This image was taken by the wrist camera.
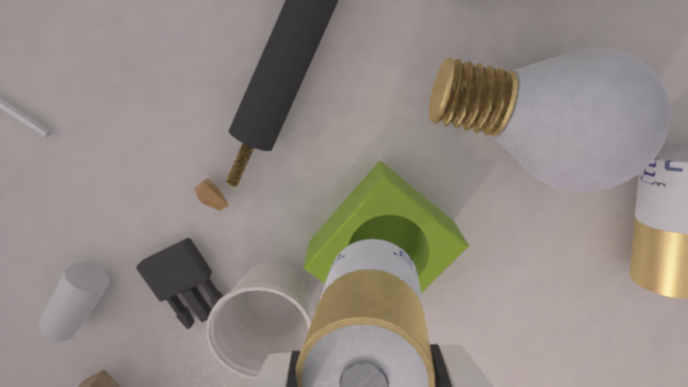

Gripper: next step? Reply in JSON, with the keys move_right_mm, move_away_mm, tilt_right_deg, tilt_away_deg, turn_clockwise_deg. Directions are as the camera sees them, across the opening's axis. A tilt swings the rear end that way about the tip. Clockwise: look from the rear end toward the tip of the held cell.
{"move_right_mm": 7.6, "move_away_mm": 1.4, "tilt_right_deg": 4, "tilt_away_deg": 7, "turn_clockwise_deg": 0}

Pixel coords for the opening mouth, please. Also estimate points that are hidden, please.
(388, 253)

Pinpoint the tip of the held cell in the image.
(373, 281)

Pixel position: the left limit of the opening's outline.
(347, 259)

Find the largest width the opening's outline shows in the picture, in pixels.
82 px

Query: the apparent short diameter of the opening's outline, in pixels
74 px

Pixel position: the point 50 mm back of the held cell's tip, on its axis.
(366, 356)

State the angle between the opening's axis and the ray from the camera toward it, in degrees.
25.8°

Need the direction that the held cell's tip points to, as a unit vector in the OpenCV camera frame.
[0.10, -0.20, 0.98]

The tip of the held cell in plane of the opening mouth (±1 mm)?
No

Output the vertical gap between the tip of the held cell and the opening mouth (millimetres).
25 mm

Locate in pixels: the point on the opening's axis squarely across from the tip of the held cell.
(394, 281)

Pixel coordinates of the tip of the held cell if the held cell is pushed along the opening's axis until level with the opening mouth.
(370, 252)
